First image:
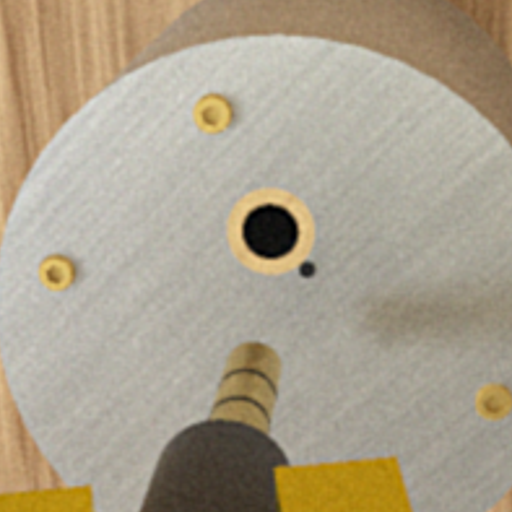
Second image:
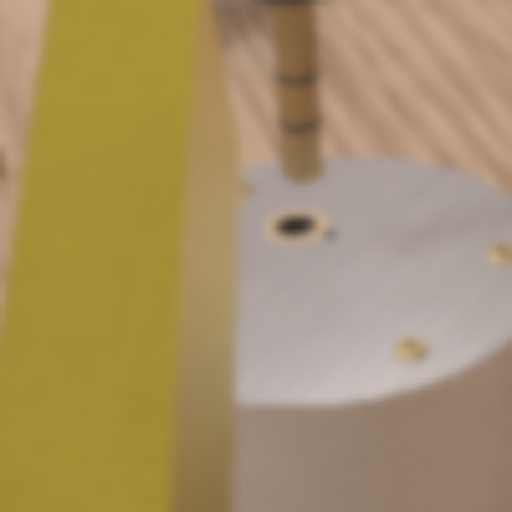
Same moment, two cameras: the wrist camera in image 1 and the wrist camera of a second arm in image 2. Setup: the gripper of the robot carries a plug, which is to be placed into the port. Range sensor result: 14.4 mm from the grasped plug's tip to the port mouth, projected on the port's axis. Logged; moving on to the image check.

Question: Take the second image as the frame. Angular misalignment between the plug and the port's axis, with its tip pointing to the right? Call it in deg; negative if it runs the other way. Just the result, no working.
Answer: -2
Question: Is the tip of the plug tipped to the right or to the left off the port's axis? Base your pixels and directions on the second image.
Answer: left
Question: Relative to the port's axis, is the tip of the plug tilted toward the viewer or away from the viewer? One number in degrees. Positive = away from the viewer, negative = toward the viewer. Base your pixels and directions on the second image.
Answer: -1
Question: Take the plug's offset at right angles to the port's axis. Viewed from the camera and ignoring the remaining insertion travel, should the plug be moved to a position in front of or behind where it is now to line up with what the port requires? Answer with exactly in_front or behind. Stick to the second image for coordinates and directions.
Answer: behind
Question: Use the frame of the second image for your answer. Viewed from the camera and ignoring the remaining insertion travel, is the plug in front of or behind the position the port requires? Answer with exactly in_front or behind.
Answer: in_front
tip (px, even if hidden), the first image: (254, 365)
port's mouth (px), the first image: (270, 231)
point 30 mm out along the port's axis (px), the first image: (234, 321)
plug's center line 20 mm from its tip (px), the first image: (235, 439)
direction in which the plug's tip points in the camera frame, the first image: [0.15, -0.45, 0.88]
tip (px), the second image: (303, 177)
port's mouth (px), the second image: (296, 226)
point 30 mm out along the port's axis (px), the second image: (279, 51)
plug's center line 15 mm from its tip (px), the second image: (297, 84)
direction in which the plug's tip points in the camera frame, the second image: [0.03, 0.94, 0.35]
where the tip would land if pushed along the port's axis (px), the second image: (311, 260)
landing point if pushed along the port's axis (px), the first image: (269, 320)
